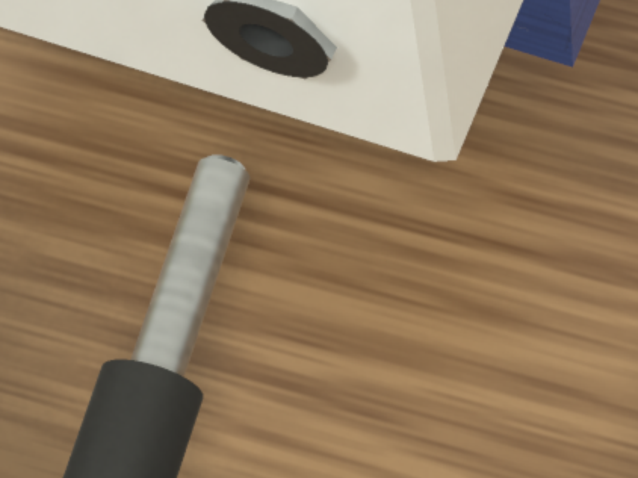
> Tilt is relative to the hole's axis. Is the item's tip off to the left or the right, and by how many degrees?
The left, 5°
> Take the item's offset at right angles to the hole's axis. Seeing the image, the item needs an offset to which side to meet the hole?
The left
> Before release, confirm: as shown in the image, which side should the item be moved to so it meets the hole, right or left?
Left
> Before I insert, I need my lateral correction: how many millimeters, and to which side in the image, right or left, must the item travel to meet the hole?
1.2 mm, left
